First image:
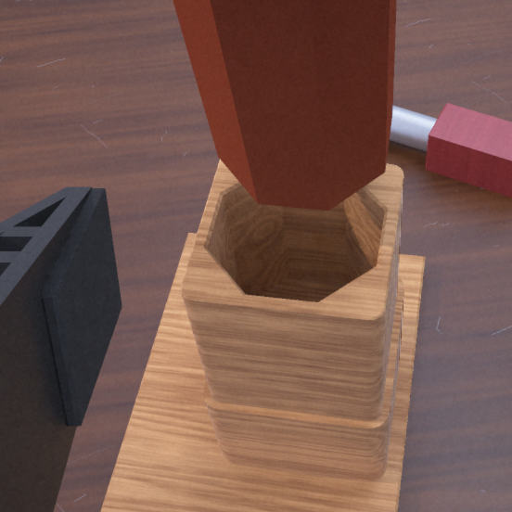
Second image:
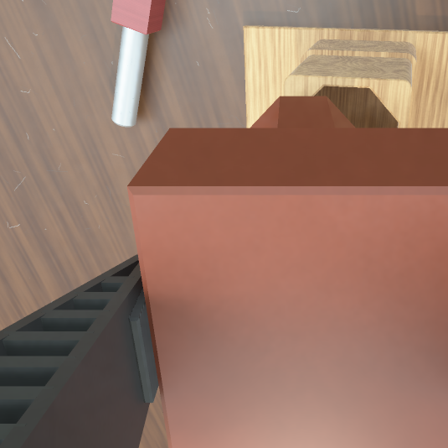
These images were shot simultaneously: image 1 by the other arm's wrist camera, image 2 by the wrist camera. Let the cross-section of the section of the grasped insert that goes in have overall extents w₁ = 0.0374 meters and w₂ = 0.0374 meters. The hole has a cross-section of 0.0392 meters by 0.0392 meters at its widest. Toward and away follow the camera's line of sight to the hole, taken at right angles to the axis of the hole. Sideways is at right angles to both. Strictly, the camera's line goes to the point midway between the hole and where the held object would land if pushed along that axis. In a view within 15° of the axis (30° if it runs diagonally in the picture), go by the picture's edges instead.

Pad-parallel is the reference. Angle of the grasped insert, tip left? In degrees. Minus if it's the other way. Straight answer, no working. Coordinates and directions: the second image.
0
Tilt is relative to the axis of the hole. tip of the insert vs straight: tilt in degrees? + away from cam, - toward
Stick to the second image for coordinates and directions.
+5°
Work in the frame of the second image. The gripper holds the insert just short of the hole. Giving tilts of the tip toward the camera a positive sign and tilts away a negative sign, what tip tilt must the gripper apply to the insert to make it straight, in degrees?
+5°
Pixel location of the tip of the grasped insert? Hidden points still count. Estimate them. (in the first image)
(306, 138)
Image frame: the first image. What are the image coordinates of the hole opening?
(296, 227)
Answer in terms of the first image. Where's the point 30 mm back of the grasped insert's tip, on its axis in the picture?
(295, 51)
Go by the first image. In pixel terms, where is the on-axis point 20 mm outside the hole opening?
(291, 168)
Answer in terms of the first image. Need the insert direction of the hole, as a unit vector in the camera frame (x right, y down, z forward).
[0.04, 0.59, 0.80]
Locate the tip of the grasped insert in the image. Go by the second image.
(302, 150)
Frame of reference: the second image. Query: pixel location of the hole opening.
(343, 142)
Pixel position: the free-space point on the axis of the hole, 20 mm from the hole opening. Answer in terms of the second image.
(337, 158)
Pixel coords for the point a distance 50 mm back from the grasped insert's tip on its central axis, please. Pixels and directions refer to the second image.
(305, 202)
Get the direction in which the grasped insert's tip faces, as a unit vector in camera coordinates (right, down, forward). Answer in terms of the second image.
[0.00, -0.52, 0.85]
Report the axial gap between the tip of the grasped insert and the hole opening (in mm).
16.4 mm
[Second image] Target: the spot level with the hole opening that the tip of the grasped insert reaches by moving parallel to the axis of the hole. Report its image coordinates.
(309, 137)
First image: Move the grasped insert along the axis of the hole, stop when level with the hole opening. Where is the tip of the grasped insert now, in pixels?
(309, 186)
